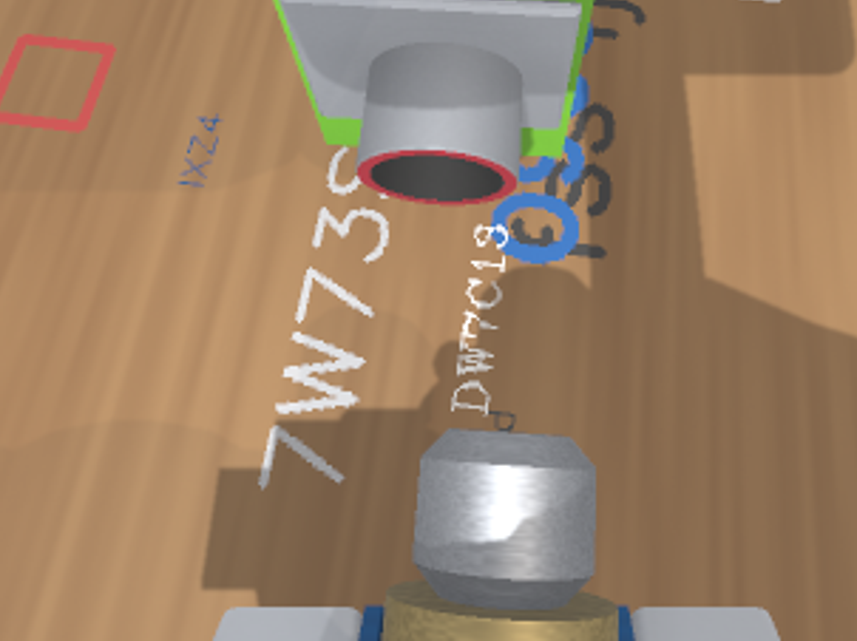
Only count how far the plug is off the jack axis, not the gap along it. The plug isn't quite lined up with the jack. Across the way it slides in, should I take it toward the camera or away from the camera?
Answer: away
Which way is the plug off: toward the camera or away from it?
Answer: Toward the camera, 17 mm.
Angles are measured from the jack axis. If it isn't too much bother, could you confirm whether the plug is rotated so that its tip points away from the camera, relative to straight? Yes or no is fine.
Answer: No
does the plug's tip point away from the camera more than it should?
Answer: no
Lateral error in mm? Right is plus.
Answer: 10 mm
